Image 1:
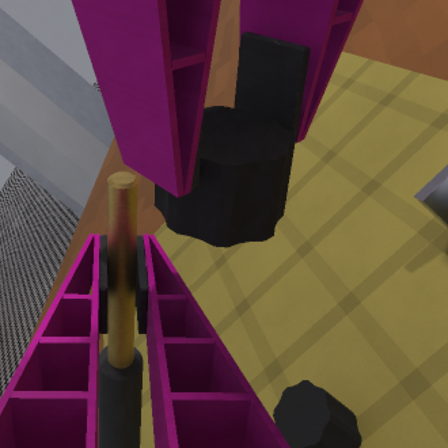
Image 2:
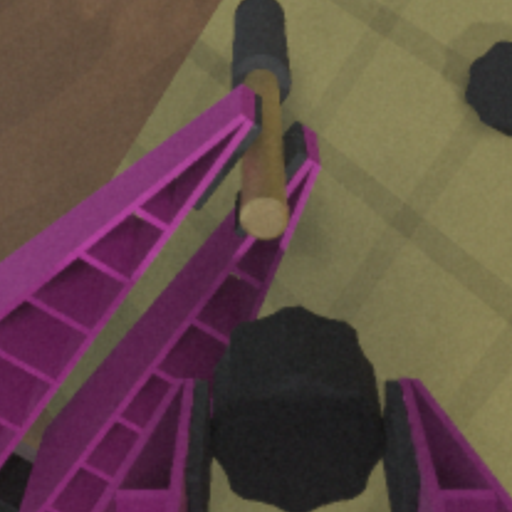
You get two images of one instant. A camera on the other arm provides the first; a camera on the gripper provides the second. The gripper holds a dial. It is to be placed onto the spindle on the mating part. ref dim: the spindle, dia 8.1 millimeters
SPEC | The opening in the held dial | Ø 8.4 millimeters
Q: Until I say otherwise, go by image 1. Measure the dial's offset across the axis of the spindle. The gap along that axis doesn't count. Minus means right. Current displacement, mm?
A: -22.9 mm
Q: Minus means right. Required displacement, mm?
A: 22.9 mm
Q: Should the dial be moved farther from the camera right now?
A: Yes
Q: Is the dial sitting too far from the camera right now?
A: No
